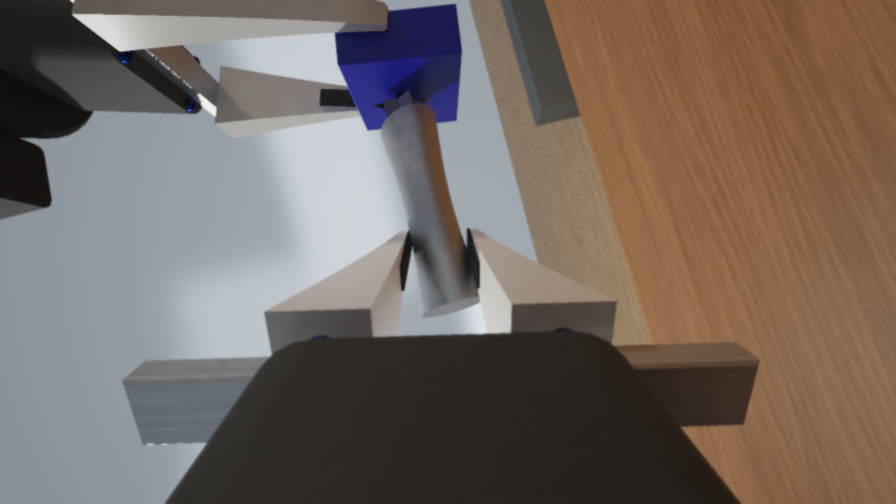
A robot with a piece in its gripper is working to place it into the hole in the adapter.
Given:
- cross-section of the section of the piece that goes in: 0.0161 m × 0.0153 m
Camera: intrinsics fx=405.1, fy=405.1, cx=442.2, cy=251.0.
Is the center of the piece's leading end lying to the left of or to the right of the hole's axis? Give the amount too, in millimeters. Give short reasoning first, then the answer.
Tip at (402, 105), hole at (403, 106)
Gap along the axis ≈ 1.7 mm
Pushed straight in, it lands at (401, 100)
Its miss has a component of 1.0 px to the left
Scale that way ≈ 2.7 px/mm
Offset = 1.0 / 2.7 = 0.4 mm
=> 0.4 mm left
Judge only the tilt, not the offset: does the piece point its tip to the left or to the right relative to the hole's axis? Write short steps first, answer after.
Tip at (402, 105)
50 mm back along its center line: (434, 231)
If it were straight, that would be at (417, 239)
The difference has a component of 17.3 px to the right
At about 2.93 px/mm, that's 17.3 / 2.93 = 5.9 mm
Its rear end leans asin(5.9 / 50) = 7° that way, so its tip points to the left
=> Left
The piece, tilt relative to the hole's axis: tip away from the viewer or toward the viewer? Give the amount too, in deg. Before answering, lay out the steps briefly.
If it were straight, the piece would be seen about 63° from end-on
It's seen about 54° from end-on
Its rear end leans 63 - 54 = 9° toward the viewer, so its tip points away from the viewer
=> 9 degrees away
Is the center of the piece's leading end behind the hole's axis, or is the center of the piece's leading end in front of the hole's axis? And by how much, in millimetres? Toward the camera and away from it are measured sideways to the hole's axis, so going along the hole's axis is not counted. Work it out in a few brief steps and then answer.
Tip at (402, 105), hole at (403, 106)
Gap along the axis ≈ 1.7 mm
Pushed straight in, it lands at (401, 100)
Its miss has a component of 6.0 px toward the viewer
Scale that way ≈ 1.31 px/mm
Offset = 6.0 / 1.31 = 4.6 mm
=> 4.6 mm in front
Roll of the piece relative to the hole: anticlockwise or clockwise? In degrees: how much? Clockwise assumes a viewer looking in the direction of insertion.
22 degrees clockwise
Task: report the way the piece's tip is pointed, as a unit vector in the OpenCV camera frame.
[-0.24, -0.94, 0.26]
